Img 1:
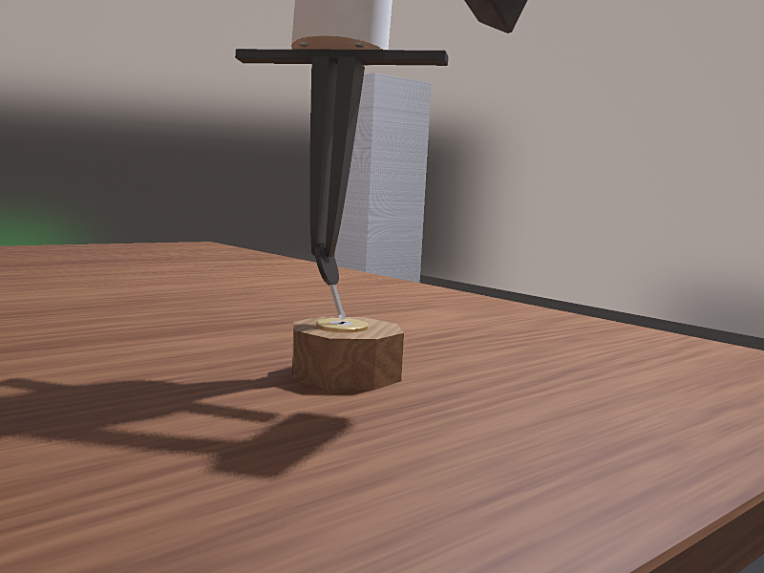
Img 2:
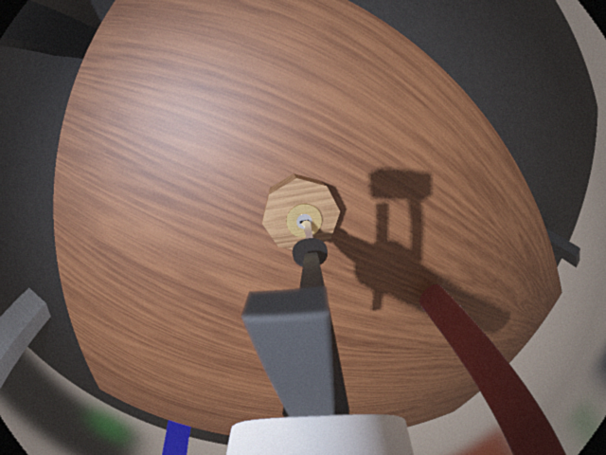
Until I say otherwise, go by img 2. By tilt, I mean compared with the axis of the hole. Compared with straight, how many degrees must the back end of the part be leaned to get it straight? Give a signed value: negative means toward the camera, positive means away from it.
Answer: -19.7°
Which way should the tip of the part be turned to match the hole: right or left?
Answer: Left
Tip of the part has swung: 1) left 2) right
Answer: 2
